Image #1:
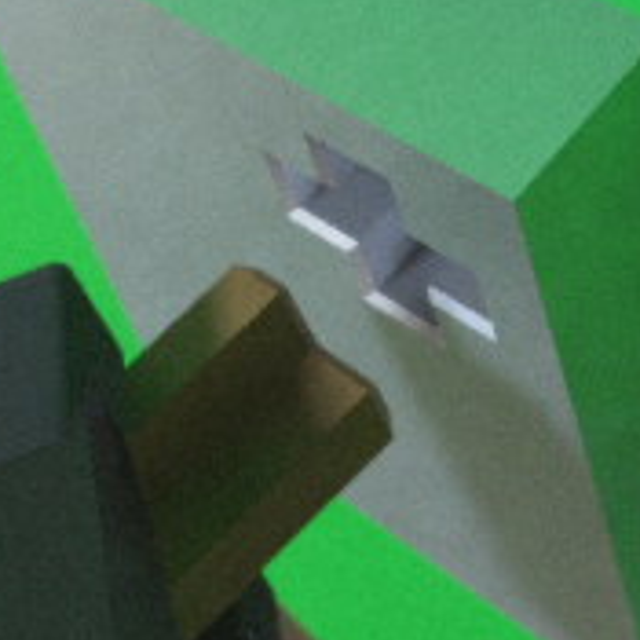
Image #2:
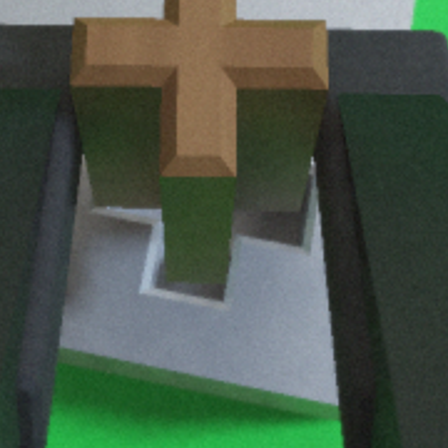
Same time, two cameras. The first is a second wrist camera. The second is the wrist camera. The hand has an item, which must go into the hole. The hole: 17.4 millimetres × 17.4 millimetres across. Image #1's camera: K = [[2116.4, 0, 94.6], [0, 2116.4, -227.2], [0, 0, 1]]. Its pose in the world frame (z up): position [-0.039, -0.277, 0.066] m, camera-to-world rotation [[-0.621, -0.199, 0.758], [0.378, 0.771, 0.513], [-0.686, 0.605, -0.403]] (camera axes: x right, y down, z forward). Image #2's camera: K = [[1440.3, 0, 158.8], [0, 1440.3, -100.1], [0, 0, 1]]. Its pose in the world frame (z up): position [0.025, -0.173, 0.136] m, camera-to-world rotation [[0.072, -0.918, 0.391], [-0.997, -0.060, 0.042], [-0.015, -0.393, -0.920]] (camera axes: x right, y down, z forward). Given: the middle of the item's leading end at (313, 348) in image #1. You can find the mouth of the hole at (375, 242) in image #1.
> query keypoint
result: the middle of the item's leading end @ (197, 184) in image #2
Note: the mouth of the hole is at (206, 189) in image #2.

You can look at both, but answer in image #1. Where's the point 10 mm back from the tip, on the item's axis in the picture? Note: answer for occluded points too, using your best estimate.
(202, 456)
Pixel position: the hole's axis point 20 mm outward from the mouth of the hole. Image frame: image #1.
(175, 463)
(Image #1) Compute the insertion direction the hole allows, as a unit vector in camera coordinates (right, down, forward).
[0.69, -0.61, 0.40]
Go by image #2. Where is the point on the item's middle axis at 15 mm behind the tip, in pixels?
(198, 119)
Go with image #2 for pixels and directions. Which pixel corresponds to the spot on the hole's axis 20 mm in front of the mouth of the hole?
(210, 130)
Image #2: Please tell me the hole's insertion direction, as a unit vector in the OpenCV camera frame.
[0.02, 0.39, 0.92]
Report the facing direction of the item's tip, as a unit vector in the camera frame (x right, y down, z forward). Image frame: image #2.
[0.02, 0.47, 0.88]
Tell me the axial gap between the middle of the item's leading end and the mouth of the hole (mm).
8.4
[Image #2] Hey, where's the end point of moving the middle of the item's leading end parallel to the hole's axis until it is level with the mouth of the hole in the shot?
(196, 206)
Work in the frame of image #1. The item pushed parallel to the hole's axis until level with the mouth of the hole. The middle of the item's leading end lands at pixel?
(395, 257)
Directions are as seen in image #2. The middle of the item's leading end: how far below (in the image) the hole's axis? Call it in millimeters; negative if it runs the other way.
1.4
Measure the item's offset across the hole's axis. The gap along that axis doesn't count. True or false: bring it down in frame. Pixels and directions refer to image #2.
False
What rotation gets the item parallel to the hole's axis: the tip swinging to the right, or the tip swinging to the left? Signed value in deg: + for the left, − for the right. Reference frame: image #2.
0
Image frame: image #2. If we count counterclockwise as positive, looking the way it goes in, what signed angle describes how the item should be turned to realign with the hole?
-10°
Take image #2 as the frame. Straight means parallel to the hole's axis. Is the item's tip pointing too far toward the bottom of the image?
Yes
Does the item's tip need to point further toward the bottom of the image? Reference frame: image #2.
No
